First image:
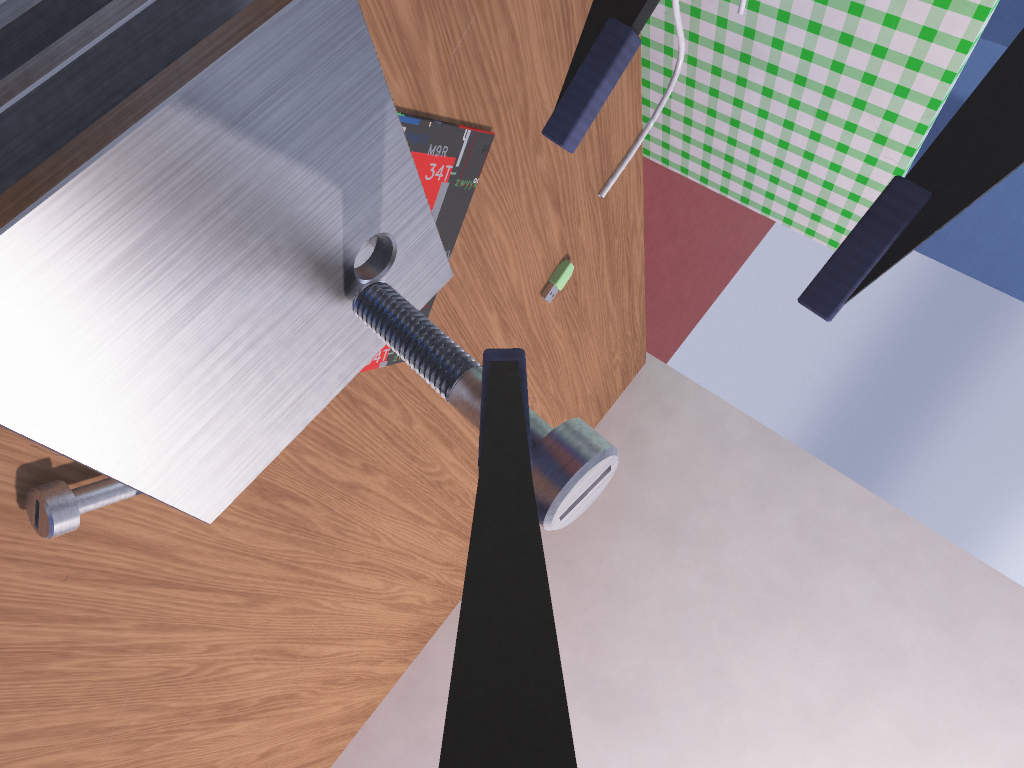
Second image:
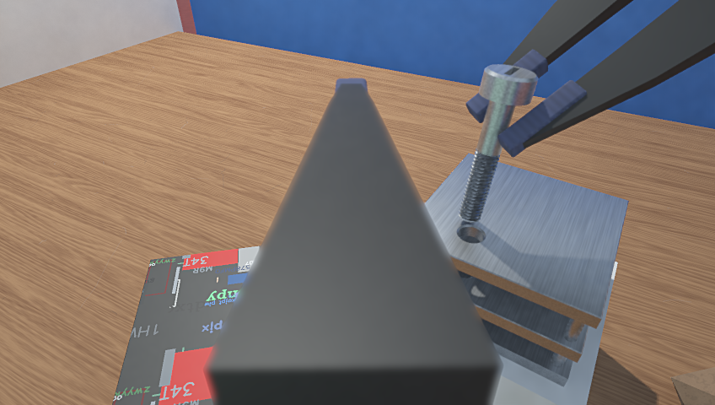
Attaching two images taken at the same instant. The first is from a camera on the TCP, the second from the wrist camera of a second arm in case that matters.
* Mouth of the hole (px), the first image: (376, 258)
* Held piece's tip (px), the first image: (370, 298)
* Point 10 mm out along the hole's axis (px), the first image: (408, 281)
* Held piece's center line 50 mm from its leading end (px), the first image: (531, 443)
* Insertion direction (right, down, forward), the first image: [-0.76, -0.54, 0.37]
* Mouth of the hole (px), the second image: (471, 233)
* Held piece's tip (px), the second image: (469, 216)
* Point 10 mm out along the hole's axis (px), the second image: (475, 215)
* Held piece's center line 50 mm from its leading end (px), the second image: (501, 107)
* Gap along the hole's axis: 3 mm
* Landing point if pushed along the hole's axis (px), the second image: (467, 222)
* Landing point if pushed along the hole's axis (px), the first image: (360, 291)
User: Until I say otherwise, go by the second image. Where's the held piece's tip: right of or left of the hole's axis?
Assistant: Left
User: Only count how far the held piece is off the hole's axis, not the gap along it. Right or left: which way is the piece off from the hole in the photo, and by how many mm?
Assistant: Left, 2 mm
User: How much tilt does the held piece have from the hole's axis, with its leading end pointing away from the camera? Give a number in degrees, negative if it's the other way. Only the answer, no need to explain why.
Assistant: -5.2
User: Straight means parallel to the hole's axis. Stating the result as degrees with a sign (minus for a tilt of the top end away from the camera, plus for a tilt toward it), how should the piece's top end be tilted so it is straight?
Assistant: +5.2°
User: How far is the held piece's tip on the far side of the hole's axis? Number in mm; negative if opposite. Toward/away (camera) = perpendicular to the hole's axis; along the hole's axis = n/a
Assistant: 8
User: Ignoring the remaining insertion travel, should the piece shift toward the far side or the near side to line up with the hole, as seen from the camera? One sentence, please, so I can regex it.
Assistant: It should shift toward the near side.
